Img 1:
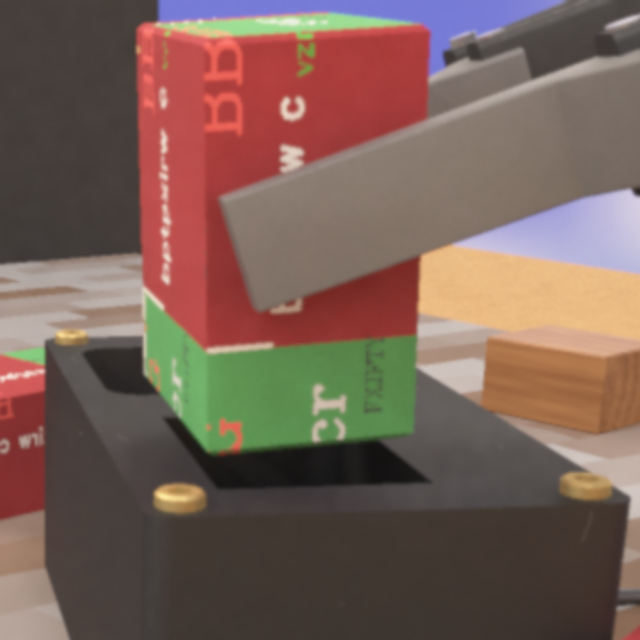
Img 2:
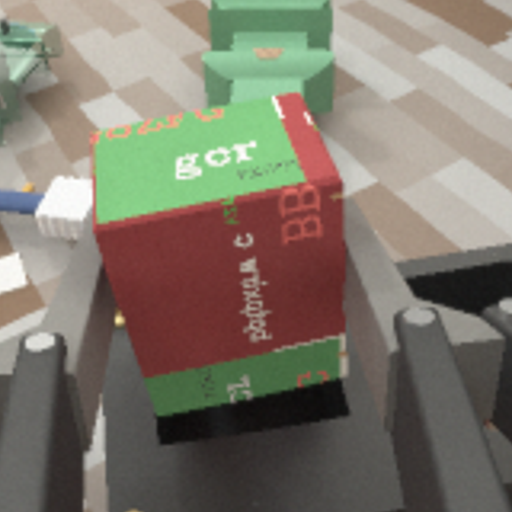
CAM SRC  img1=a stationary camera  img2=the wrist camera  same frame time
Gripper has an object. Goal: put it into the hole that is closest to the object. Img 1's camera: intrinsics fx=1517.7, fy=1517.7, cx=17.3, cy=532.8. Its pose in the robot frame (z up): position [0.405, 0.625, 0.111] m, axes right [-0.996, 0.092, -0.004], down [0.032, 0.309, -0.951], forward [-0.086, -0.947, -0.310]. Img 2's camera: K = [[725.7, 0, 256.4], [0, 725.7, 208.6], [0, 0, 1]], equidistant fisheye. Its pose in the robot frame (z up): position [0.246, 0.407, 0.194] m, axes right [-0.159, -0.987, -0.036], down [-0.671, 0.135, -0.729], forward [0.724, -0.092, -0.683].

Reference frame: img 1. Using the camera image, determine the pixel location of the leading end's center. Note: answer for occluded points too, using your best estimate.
(268,406)

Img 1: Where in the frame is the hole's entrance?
(286,447)

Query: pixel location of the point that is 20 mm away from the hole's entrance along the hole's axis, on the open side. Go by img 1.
(293,320)

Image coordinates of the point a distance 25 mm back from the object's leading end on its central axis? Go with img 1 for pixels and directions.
(269,245)

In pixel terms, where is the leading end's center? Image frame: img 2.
(240,348)

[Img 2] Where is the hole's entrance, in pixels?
(245,375)

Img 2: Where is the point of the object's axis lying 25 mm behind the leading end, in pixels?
(227,273)

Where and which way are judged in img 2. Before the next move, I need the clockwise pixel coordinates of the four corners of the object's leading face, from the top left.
(149,321), (310,287), (341,376), (161,414)

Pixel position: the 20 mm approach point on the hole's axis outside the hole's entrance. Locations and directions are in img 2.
(240,323)

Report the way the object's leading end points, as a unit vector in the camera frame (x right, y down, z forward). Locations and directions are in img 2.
[0.10, 0.76, 0.65]

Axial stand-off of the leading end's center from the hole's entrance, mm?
6.7 mm

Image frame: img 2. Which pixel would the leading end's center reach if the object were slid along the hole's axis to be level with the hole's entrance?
(242,364)

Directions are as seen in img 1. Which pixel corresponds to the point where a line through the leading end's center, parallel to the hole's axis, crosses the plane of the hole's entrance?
(266,448)

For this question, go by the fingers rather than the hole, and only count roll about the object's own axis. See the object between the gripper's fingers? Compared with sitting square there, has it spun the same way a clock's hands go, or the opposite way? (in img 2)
It has spun the opposite way to a clock's hands, by 7°.

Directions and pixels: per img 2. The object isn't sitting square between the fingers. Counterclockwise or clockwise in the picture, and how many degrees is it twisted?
Counterclockwise, 7°

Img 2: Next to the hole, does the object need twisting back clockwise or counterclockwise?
clockwise

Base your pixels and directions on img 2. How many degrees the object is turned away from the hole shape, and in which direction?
2° counterclockwise

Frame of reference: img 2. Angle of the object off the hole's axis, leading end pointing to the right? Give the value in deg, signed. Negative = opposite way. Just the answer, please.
3

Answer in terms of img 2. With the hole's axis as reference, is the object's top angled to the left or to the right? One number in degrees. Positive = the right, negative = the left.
-3

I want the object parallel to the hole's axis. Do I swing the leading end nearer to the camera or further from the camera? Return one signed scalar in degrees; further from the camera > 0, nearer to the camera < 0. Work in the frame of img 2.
3

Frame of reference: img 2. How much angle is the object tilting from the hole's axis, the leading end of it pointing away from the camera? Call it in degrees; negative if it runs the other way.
-3

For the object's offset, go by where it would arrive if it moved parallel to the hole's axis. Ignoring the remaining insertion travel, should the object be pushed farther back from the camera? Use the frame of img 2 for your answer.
No.
